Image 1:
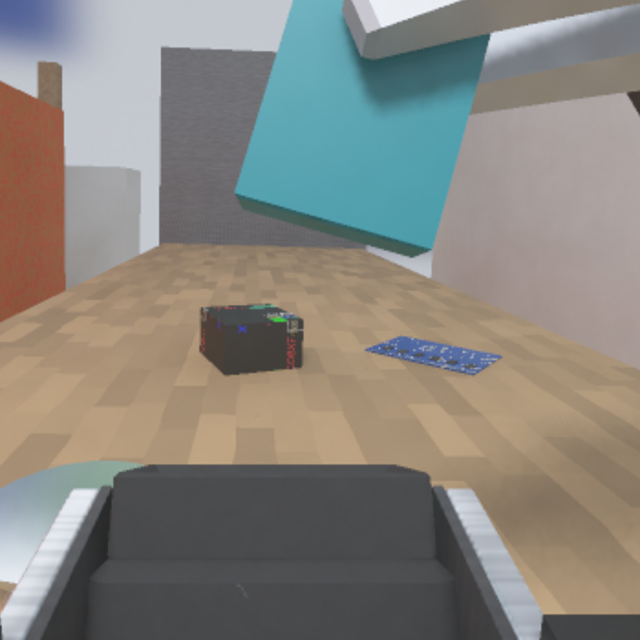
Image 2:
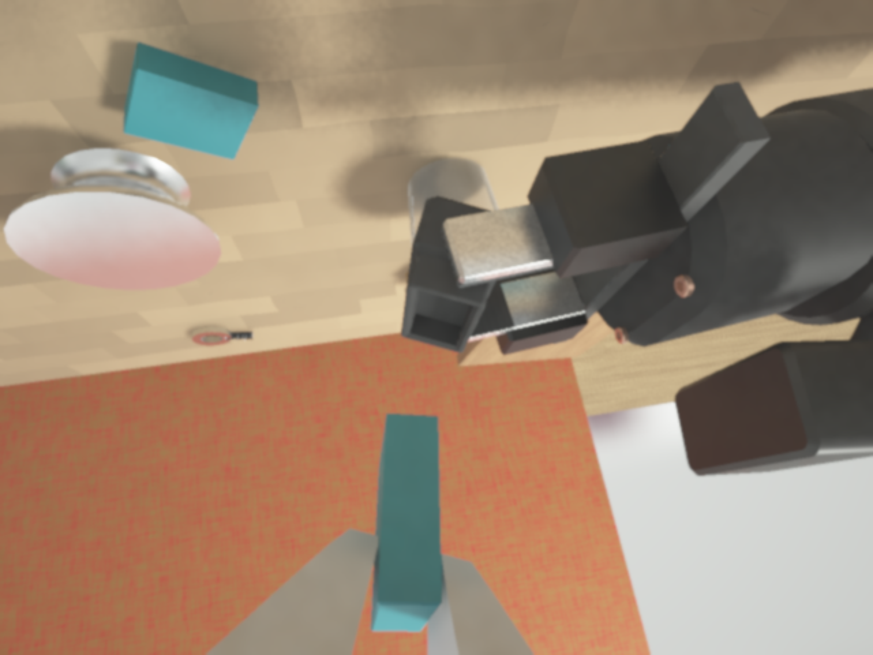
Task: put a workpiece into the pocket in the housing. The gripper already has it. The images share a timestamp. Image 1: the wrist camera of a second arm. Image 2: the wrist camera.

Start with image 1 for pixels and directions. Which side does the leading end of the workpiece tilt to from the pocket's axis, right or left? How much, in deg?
Left, 17°

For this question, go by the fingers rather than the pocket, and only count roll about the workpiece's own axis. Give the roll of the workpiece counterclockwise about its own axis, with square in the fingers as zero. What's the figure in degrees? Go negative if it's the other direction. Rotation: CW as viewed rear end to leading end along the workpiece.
2

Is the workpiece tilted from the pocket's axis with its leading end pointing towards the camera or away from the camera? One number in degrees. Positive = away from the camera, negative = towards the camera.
13
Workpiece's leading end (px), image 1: (328, 229)
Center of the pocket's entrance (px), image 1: (272, 468)
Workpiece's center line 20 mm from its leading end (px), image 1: (367, 95)
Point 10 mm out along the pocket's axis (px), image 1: (272, 384)
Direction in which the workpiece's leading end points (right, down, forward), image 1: [-0.28, 0.96, -0.08]
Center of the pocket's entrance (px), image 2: (437, 323)
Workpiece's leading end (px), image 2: (406, 443)
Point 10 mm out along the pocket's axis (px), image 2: (427, 361)
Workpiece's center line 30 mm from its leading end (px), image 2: (402, 600)
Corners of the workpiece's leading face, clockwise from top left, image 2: (388, 413), (436, 415), (420, 468), (380, 466)
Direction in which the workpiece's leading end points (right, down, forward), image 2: [-0.01, -0.80, 0.60]
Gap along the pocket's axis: 31.1 mm
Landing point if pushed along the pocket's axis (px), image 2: (442, 311)
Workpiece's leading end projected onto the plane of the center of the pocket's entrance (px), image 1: (336, 468)
